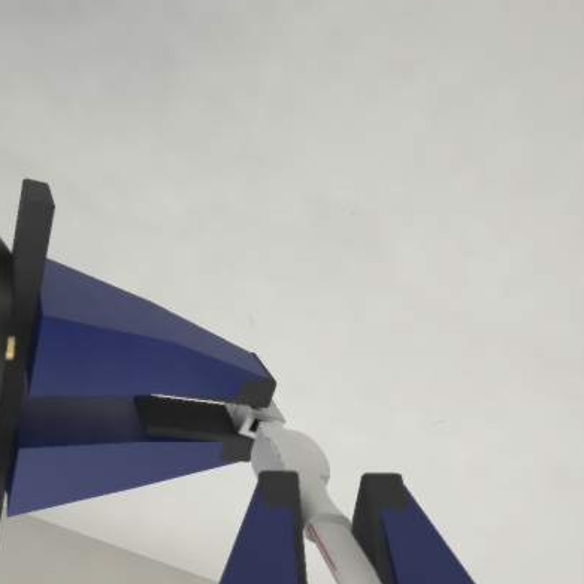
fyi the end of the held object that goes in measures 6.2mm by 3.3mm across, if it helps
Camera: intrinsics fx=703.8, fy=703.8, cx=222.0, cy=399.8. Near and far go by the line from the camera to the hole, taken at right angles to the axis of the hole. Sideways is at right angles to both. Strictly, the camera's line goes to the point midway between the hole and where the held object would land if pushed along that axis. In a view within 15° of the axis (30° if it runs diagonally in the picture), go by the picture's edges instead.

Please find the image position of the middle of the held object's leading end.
[268, 428]
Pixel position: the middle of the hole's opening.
[262, 428]
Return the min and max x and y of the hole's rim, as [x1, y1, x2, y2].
[247, 417, 277, 438]
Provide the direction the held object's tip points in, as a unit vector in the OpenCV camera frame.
[-0.19, -0.39, 0.90]
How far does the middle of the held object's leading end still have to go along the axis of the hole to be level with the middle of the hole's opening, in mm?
3.1 mm
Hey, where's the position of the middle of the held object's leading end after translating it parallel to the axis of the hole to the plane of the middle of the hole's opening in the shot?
[265, 422]
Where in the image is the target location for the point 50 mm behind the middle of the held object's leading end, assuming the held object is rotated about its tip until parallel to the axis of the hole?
[333, 549]
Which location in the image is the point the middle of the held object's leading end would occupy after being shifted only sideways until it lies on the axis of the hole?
[265, 433]
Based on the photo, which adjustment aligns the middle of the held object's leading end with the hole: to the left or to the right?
Left
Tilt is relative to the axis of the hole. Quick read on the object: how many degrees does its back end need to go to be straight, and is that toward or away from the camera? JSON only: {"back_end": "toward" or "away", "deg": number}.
{"back_end": "away", "deg": 3}
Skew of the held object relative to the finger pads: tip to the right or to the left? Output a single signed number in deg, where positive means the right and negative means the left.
-12
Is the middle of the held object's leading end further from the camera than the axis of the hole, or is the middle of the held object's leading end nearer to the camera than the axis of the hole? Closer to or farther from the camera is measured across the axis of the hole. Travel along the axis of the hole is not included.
Nearer
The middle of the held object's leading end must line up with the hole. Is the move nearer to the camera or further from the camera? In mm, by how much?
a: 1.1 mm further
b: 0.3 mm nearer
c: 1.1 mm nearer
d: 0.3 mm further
a
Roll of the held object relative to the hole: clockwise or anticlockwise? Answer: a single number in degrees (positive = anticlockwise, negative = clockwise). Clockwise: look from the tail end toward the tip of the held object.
10
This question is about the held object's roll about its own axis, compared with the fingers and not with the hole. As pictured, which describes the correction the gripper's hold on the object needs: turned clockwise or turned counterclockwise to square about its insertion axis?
It needs to be turned counterclockwise.
